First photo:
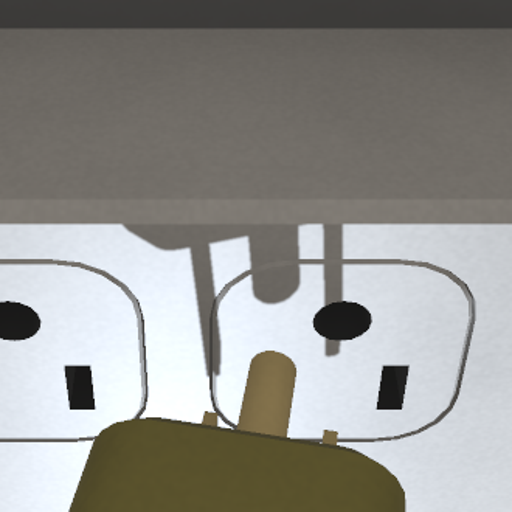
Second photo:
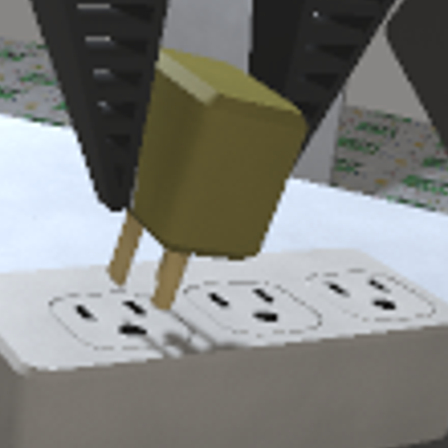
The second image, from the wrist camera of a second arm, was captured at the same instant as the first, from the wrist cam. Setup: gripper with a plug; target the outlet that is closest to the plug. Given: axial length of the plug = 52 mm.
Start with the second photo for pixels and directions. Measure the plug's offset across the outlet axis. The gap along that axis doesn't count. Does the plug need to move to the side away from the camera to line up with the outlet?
No
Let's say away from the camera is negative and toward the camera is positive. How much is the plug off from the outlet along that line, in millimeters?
-5.0 mm
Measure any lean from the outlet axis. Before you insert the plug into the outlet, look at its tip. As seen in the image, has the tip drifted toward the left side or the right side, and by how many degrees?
The left side, 12.2 degrees
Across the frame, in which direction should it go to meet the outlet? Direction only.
left
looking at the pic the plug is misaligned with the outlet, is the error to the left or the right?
to the right
